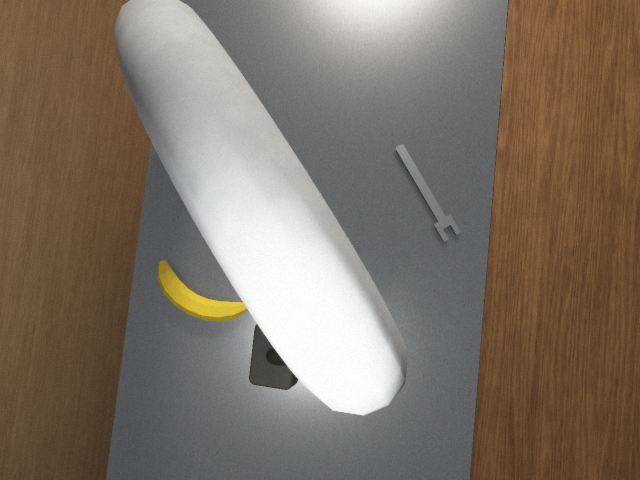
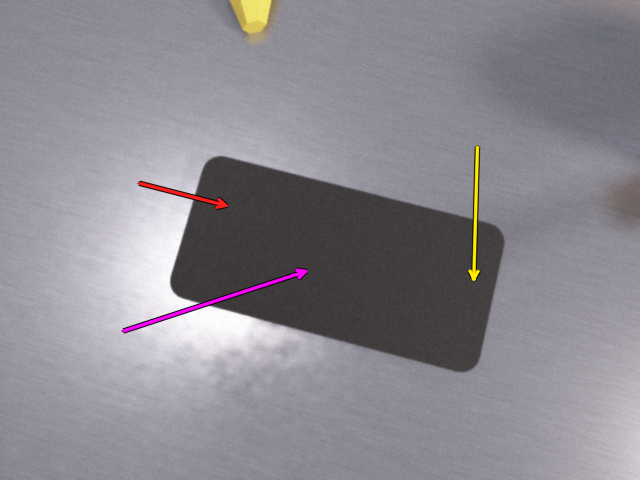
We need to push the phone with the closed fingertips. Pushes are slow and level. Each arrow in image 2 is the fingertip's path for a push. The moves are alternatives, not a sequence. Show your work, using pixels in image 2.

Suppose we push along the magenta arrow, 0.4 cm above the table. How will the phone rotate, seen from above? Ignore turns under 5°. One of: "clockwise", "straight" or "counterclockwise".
Center of mass: [337, 262]
Path: [124, 330] to [305, 271]
The line of the push goes through the center of mass.
The fingertip meets that side 57° from head-on, so it slides along it, and the force ends up left of the center of mass.
That turns it clockwise.
Answer: clockwise

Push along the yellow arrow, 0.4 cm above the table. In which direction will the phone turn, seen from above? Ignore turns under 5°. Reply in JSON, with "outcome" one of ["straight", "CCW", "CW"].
Center of mass: [337, 262]
Path: [477, 147] to [473, 279]
Looking along the push, its line passes 6.0 cm left of the center of mass.
Pushing on the left turns it clockwise.
Answer: {"outcome": "CW"}
